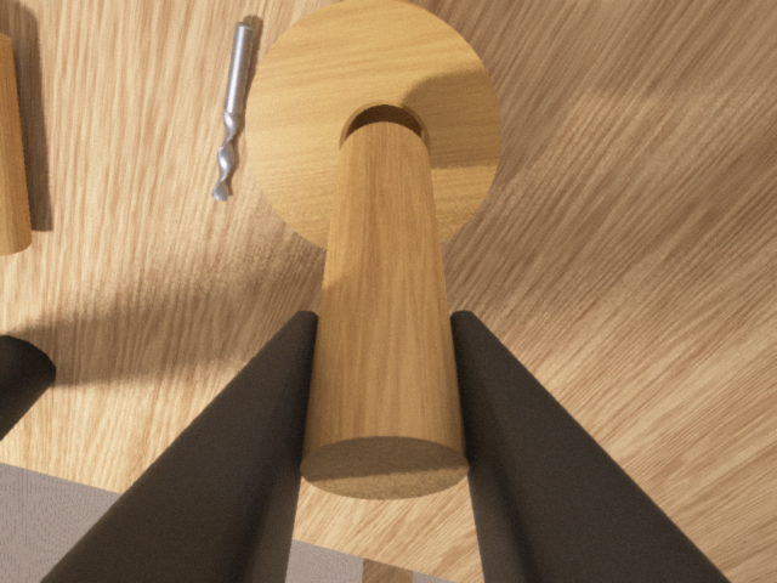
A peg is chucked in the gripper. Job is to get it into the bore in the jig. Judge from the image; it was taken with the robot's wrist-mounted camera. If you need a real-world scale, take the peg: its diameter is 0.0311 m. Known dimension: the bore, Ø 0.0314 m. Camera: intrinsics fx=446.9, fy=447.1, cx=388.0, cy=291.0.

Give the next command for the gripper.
Swing the peg's tail end 4° left and 13° toward the camera, pivoting on its tip. Move the peg 1.0 mm away from the camera. Then push it straight in.
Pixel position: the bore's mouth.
(384, 148)
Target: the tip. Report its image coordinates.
(383, 165)
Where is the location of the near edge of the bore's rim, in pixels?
(390, 106)
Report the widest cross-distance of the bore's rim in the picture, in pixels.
82 px
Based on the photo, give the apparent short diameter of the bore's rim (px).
81 px
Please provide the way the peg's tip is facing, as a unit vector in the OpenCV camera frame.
[-0.01, -0.74, 0.67]
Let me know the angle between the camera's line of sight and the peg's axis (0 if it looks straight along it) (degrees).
32°
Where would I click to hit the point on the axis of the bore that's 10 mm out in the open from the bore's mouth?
(383, 156)
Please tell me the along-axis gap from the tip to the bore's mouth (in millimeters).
23.0 mm
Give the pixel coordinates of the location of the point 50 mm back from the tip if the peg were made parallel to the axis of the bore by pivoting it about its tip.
(375, 230)
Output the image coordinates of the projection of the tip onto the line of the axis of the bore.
(382, 168)
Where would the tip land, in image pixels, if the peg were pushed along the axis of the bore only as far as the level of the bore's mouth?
(386, 146)
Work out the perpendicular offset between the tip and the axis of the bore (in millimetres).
1.1 mm
